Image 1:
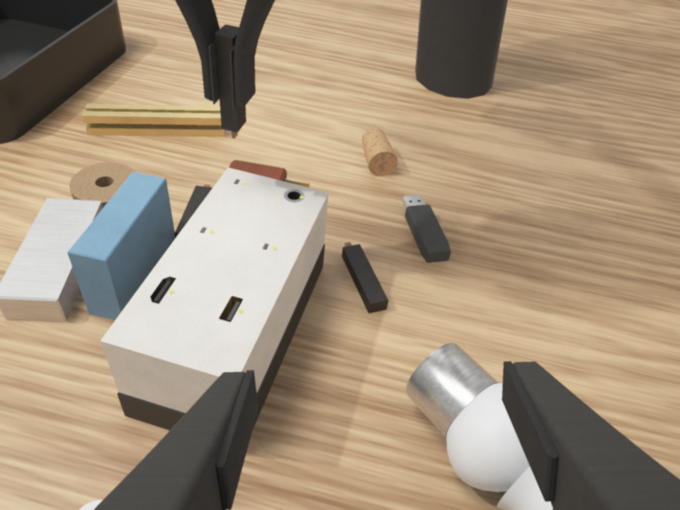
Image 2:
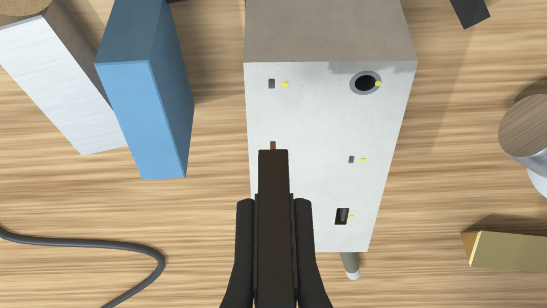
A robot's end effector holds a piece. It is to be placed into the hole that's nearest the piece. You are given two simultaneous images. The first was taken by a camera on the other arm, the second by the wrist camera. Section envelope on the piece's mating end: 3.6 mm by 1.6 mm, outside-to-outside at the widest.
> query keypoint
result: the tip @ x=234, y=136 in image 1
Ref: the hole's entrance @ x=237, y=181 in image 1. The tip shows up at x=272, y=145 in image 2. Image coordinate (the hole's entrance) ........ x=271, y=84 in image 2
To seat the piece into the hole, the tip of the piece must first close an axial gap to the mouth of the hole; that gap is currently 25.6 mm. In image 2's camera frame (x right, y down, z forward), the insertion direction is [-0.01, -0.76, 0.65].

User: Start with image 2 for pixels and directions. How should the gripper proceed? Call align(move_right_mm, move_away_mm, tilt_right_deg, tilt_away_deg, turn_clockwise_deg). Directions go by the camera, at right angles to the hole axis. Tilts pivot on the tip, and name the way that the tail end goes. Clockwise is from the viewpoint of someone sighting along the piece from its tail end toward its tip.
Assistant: align(0.0, 0.0, 0, 0, 0)
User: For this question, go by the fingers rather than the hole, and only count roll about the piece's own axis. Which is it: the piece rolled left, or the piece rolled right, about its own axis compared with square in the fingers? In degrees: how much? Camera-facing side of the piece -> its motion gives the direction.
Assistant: 0.0°
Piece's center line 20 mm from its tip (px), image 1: x=232, y=96
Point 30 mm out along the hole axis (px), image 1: x=234, y=128
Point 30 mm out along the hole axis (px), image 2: x=273, y=157
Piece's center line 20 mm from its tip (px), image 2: x=273, y=203
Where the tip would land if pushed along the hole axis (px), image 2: x=271, y=84
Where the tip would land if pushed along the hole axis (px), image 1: x=237, y=181
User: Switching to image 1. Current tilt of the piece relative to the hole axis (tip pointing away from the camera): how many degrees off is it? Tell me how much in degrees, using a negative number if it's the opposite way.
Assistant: 0.0
